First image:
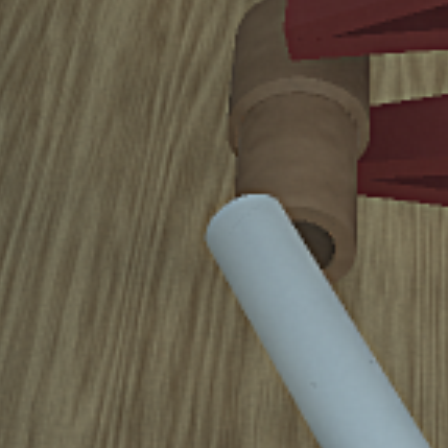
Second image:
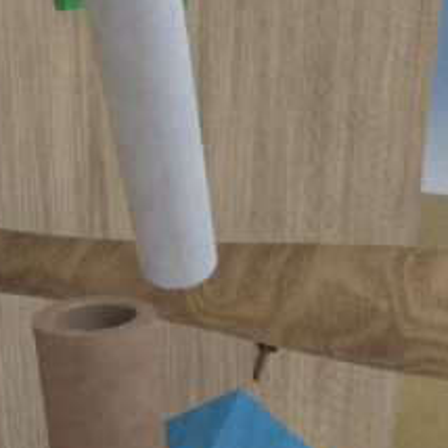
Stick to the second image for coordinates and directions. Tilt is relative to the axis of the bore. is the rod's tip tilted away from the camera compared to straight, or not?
yes

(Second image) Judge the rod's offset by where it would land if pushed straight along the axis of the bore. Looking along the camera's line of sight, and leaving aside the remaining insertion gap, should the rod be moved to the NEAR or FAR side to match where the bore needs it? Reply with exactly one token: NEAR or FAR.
NEAR

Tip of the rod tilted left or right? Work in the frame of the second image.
Right

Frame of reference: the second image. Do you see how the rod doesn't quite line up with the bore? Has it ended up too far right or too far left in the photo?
It's ended up too far right.
